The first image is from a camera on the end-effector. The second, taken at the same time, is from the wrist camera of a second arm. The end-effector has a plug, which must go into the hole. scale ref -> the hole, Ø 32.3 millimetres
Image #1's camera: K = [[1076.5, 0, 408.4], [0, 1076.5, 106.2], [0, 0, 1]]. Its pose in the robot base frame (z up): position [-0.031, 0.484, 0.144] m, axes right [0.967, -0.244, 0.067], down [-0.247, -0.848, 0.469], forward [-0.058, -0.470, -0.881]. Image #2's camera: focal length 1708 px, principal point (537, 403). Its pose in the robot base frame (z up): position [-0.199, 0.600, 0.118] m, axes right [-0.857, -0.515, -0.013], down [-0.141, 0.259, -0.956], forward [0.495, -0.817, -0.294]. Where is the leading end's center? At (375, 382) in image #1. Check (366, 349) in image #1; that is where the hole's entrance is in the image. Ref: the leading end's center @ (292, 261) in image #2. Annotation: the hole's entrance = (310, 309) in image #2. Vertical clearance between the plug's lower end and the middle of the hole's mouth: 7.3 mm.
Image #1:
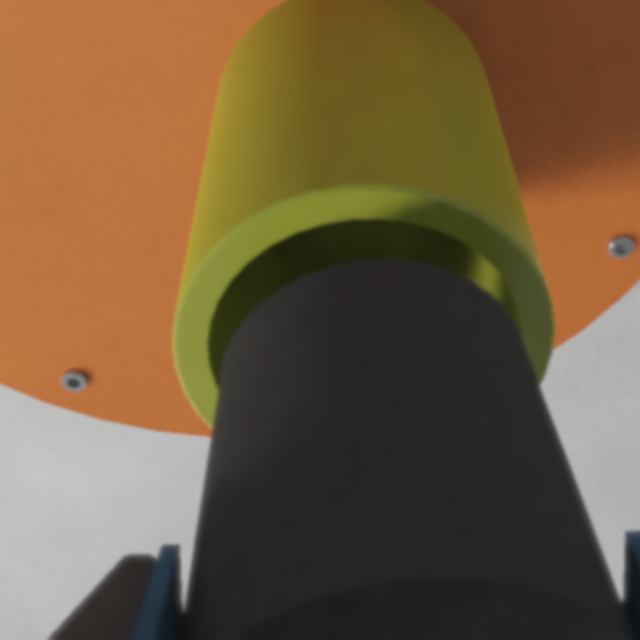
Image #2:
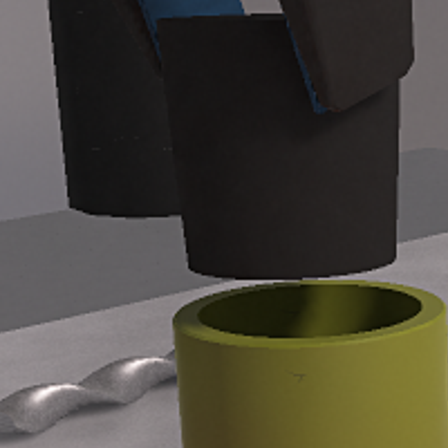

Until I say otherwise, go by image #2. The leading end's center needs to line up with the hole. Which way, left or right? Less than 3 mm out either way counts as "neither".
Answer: neither
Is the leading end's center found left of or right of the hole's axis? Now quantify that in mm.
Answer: 2.2 mm left
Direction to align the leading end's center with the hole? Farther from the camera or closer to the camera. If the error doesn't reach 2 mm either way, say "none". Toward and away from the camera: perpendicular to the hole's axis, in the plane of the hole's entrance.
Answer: none
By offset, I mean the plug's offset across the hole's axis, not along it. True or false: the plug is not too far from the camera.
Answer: True
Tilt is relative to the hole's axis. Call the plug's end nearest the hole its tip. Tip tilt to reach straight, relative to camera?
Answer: 3° away from the camera.
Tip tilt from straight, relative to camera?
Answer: 3° toward the camera.
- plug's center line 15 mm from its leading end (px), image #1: (388, 509)
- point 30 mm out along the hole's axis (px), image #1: (378, 605)
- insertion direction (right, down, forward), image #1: [-0.07, -0.47, 0.88]
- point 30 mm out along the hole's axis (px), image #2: (299, 99)
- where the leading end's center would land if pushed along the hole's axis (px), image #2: (295, 311)
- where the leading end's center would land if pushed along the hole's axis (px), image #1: (372, 332)
